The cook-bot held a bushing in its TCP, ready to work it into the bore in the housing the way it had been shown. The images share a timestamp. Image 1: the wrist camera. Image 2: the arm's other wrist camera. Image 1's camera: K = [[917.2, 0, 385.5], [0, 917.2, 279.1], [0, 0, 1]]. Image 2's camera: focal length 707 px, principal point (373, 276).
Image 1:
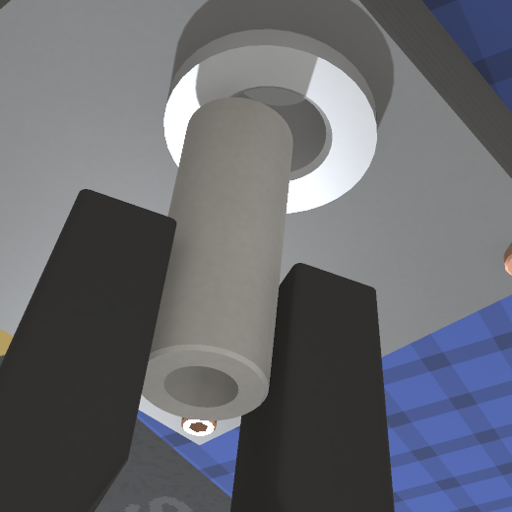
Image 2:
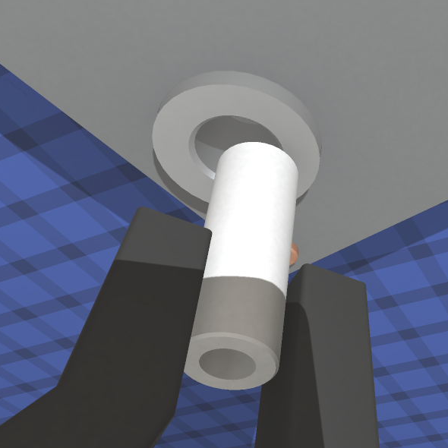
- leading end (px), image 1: (240, 139)
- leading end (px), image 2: (258, 173)
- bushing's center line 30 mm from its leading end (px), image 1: (203, 374)
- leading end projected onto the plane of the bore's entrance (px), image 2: (260, 162)
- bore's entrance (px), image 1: (271, 136)
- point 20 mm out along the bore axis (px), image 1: (261, 270)
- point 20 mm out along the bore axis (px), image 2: (211, 265)
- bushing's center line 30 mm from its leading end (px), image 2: (229, 354)
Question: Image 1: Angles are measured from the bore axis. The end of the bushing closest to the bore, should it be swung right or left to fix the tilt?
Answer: It should be swung left.
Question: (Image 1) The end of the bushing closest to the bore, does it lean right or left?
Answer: It leans right.
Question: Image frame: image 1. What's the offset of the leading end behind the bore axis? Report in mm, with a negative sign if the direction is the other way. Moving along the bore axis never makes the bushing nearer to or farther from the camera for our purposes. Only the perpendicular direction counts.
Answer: -1.0
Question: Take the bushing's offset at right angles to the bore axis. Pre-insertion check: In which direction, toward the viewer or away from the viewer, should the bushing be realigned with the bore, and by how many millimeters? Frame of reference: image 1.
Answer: Away from the viewer, 1.0 mm
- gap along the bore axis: 2.3 mm
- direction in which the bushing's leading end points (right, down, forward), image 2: [0.00, -0.76, 0.65]
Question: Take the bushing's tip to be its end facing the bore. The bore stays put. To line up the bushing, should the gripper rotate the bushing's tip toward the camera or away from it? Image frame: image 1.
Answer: Rotate the tip 2.4° away from the camera.
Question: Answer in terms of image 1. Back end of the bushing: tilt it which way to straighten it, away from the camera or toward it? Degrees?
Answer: Toward the camera, 2.4°
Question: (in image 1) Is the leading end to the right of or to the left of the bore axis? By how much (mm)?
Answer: left, 3.3 mm
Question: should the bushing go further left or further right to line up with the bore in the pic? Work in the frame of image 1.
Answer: further right
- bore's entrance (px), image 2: (236, 153)
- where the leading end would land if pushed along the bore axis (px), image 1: (241, 125)
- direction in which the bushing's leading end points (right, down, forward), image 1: [0.00, -0.76, 0.65]
